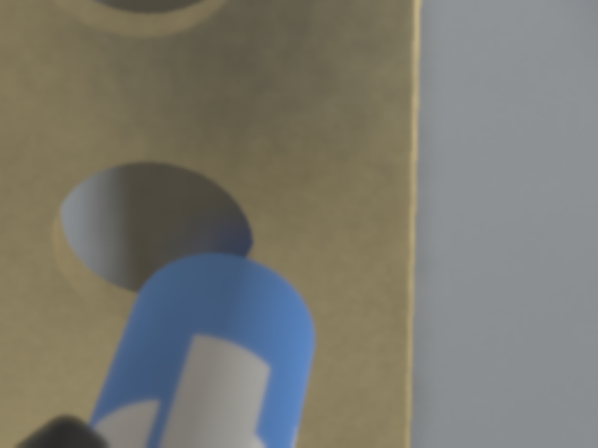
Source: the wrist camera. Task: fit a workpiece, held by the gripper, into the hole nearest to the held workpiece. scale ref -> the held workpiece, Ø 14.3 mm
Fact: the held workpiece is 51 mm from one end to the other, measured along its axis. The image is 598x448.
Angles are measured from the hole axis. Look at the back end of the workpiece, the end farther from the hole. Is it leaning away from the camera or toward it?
Toward it

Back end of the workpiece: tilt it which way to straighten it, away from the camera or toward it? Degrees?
Away from the camera, 3.6°

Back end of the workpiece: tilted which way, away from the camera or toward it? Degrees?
Toward the camera, 3.6°

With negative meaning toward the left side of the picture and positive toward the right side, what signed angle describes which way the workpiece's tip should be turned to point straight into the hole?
-5.1°

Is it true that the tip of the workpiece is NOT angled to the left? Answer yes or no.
yes

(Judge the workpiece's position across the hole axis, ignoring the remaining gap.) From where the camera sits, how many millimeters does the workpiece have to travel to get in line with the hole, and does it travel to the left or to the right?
6.8 mm, to the left

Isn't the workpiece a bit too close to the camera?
Yes

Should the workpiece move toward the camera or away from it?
away
